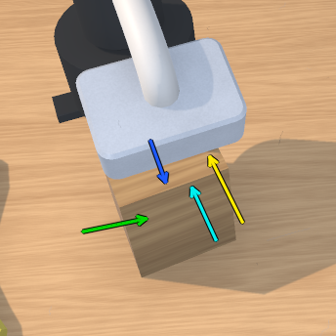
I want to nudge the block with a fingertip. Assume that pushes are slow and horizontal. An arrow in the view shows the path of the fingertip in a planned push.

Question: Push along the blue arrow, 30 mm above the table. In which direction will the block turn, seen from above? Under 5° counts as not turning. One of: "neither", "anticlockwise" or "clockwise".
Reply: neither
